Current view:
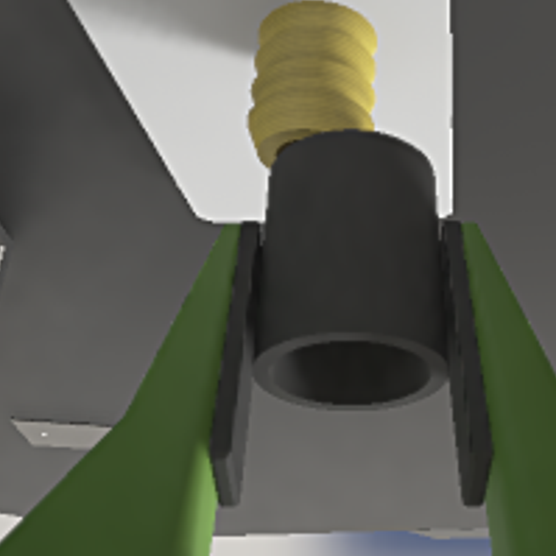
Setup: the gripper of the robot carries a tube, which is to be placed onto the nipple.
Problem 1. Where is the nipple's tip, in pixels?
x=308, y=156
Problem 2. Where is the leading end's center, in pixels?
x=351, y=179
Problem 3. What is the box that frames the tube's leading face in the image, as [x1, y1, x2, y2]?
[269, 127, 434, 224]
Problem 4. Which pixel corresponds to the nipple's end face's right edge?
x=359, y=159
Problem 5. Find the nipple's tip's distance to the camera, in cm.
10.8 cm
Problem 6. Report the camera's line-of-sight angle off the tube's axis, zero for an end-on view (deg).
54°
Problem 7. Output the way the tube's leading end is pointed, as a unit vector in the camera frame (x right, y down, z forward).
[0.01, -0.78, 0.63]
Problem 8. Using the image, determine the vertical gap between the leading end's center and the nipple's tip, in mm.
3 mm
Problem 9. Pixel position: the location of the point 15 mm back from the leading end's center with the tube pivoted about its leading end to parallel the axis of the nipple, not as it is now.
x=346, y=288
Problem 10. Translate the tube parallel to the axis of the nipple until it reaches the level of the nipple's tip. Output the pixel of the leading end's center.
x=352, y=159
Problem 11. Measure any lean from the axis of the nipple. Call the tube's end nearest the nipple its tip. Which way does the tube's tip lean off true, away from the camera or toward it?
Away
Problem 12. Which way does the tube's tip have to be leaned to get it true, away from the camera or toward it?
Toward
